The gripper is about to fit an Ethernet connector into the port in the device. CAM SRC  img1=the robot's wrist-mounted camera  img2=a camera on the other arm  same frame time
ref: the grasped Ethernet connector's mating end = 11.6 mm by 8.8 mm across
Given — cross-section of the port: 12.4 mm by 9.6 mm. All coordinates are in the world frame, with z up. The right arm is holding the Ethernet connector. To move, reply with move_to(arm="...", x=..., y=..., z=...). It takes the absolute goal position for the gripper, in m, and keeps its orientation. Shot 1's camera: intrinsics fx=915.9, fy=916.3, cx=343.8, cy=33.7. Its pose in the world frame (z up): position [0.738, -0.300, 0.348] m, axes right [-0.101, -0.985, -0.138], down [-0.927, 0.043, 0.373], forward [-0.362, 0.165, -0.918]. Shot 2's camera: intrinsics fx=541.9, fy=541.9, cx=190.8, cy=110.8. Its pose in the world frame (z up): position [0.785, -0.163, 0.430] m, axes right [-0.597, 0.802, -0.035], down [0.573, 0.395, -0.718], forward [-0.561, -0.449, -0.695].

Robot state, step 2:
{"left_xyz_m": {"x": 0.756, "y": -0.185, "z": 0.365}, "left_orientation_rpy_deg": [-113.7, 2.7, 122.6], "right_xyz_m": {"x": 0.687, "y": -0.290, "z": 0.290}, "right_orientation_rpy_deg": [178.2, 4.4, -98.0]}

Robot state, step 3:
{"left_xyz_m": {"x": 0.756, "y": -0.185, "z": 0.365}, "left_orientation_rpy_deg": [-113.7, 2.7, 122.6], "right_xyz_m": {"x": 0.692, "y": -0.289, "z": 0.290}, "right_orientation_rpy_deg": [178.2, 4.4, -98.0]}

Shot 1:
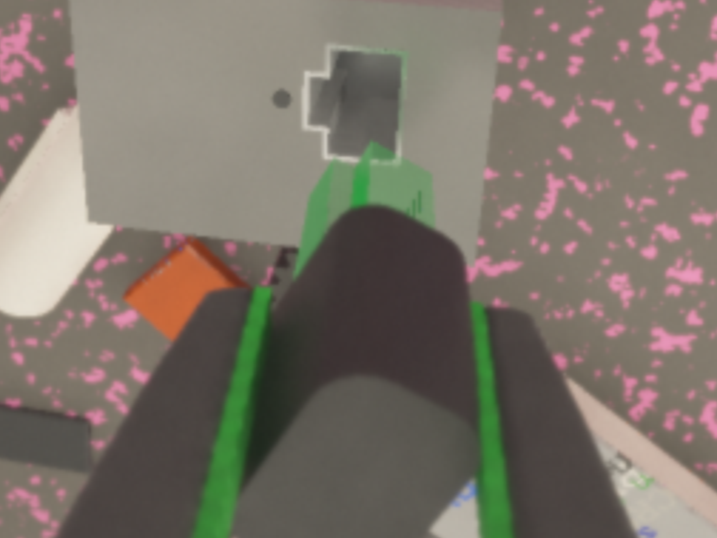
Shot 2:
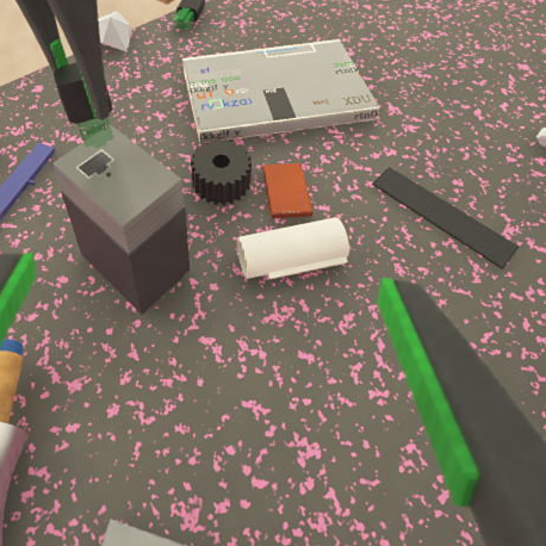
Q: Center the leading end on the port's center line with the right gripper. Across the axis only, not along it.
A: move_to(arm="right", x=0.698, y=-0.288, z=0.290)
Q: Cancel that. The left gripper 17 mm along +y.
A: move_to(arm="left", x=0.756, y=-0.168, z=0.365)
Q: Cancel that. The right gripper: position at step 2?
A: {"x": 0.687, "y": -0.290, "z": 0.290}
